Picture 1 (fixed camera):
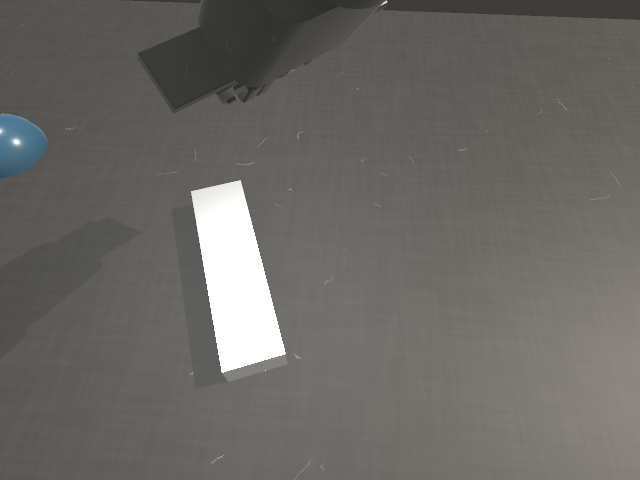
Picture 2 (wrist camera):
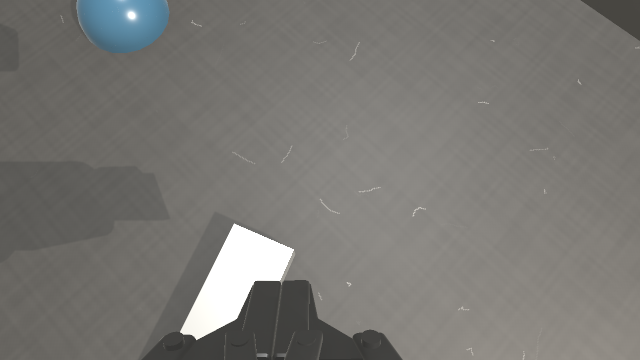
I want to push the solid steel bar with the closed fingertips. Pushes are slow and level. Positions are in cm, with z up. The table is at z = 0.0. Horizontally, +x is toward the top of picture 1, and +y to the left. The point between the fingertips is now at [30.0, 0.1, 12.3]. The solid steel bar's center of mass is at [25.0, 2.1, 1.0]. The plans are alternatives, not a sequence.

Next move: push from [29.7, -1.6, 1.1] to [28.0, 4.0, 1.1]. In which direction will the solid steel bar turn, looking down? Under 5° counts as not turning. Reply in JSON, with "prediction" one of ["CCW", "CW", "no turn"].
{"prediction": "CCW"}

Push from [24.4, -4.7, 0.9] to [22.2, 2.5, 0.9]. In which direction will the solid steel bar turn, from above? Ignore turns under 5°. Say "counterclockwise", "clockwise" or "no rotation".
clockwise

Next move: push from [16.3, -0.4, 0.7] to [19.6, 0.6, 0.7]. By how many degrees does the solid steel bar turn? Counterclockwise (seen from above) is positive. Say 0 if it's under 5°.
0

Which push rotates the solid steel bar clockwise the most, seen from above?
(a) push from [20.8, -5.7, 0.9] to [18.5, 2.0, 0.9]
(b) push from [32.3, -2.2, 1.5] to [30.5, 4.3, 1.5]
(a)

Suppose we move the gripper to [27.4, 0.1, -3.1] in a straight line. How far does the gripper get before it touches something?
About 10.9 cm
